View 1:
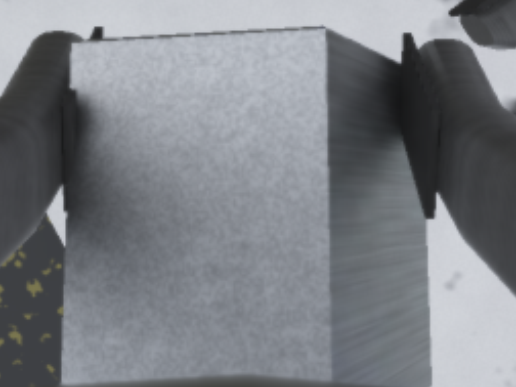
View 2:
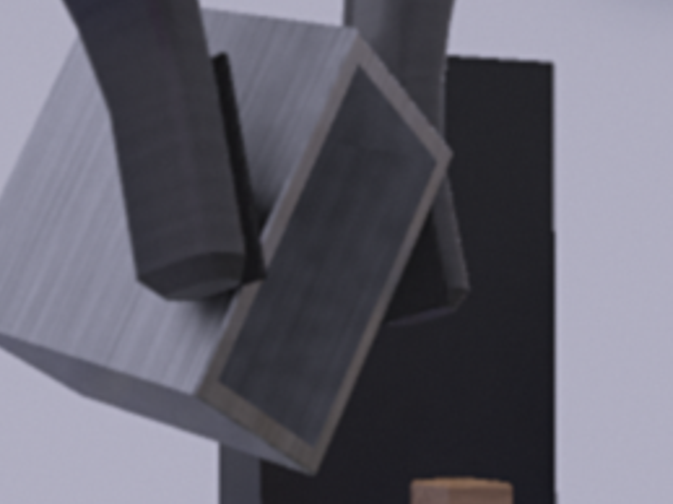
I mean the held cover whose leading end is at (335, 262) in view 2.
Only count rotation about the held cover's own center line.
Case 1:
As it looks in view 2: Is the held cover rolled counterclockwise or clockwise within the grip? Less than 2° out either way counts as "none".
Clockwise

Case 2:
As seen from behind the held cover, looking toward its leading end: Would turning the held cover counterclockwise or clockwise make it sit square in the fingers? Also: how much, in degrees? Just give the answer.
20.4° clockwise

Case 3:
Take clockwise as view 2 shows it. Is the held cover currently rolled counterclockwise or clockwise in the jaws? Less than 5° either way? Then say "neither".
Clockwise

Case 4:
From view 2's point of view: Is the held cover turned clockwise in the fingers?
Yes
